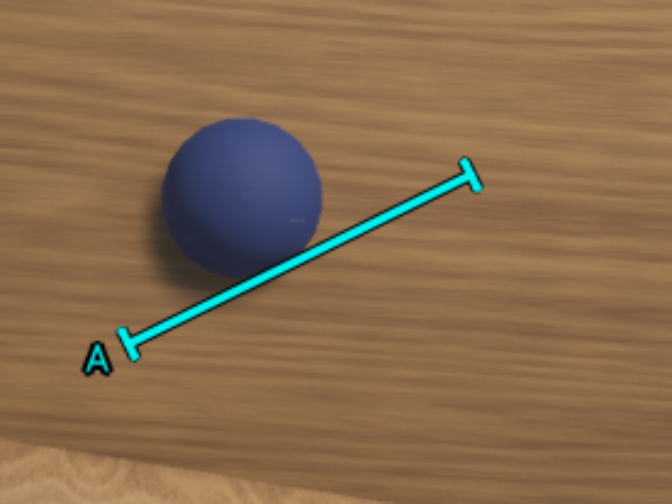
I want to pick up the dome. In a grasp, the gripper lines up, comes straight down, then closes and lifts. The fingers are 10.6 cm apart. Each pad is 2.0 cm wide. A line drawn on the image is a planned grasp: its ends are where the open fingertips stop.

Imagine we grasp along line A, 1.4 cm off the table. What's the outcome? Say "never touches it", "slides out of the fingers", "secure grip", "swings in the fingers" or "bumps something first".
slides out of the fingers
